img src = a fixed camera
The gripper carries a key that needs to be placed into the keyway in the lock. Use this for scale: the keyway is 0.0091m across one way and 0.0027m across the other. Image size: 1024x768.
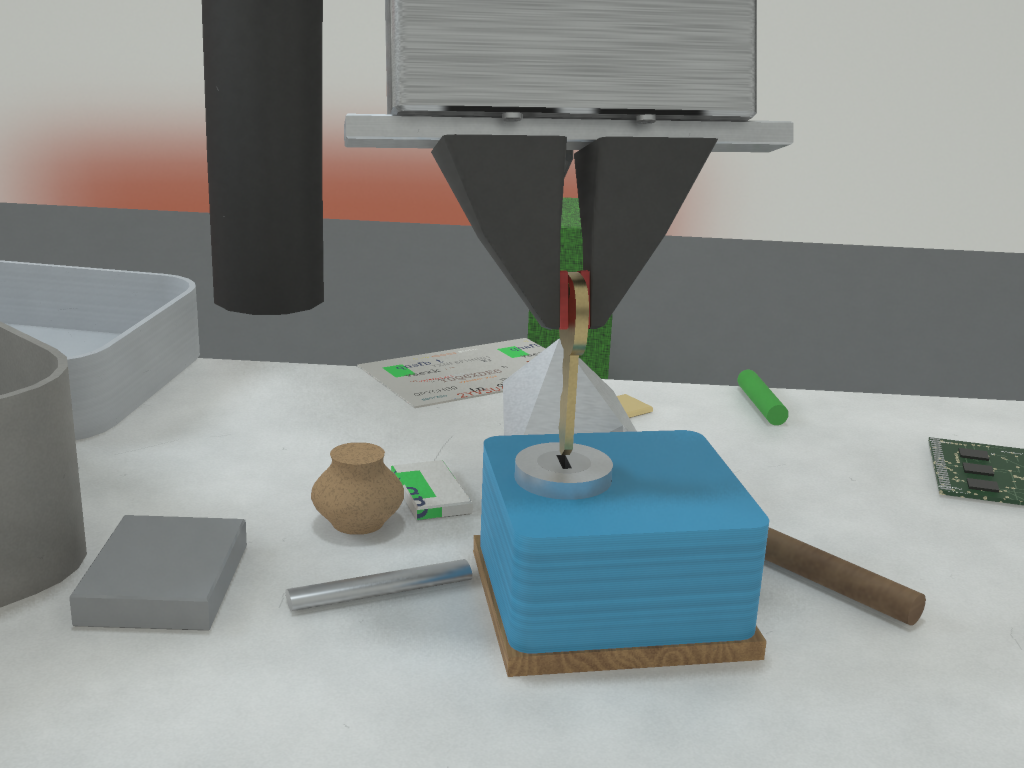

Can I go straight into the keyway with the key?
Yes. It's lined up and straight, so guide it straight in.

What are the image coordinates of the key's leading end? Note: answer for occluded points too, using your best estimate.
(564, 453)

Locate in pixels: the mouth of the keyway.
(564, 461)

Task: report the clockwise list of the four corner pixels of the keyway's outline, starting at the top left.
(555, 455), (565, 454), (572, 468), (562, 469)

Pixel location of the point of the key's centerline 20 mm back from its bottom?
(568, 383)

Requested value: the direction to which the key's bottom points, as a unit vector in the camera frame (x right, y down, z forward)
[-0.04, 0.93, 0.36]

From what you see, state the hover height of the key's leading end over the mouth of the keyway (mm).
3

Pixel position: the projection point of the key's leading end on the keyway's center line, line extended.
(564, 452)

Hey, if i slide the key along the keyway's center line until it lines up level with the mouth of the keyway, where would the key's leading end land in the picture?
(564, 462)

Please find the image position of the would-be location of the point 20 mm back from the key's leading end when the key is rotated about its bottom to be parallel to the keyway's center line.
(568, 383)

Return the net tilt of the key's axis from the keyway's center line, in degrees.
0
